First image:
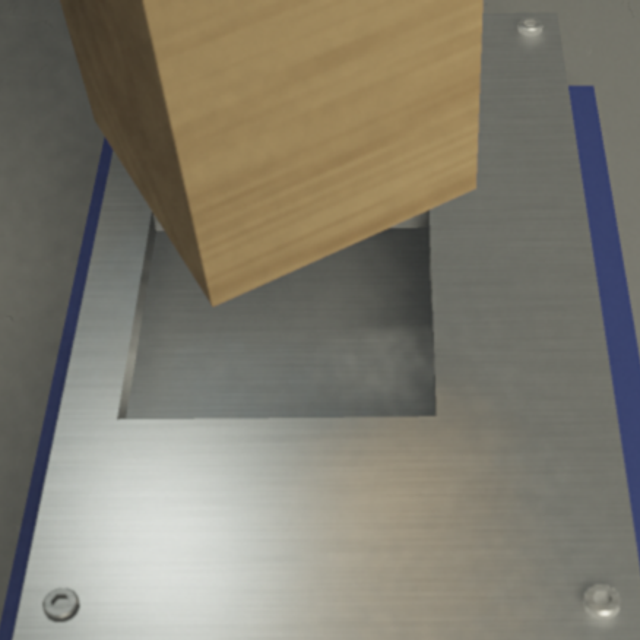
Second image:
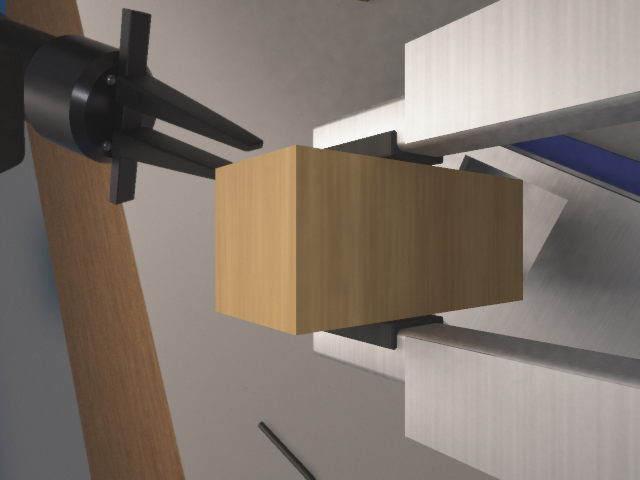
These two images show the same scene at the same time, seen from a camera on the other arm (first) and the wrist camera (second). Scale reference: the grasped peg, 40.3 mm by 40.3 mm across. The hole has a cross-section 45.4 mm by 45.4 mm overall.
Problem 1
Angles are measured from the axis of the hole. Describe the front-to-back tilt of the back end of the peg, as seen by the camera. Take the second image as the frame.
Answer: Leaning away from the camera
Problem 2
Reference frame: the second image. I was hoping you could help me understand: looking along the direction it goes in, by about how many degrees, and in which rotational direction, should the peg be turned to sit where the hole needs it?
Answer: 29° clockwise
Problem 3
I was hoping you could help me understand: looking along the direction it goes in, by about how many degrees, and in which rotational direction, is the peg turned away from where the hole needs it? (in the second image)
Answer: 29° counterclockwise
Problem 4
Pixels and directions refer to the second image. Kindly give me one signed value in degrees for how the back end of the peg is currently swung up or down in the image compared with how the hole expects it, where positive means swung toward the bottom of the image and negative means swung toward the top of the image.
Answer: -5°
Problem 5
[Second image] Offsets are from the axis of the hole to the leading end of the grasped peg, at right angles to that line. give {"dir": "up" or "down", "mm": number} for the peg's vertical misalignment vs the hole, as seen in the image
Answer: {"dir": "down", "mm": 4}
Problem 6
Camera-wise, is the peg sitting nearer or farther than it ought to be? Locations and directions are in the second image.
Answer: nearer
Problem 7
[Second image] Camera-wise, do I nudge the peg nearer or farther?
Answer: farther
